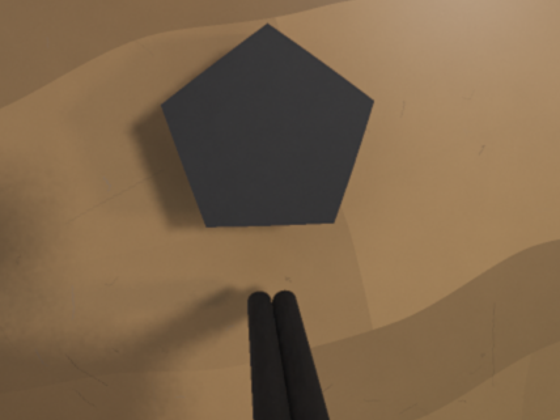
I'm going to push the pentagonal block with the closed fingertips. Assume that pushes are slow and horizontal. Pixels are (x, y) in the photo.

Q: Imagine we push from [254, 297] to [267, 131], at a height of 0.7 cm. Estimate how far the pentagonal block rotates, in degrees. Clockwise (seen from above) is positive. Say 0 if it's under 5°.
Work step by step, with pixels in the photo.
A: In the photo, it goes mostly up.
The center of mass is at [266, 132].
The push's line passes through the center of mass.
Pushing up, through the center of mass, slides it with almost no turn.
Answer: 0
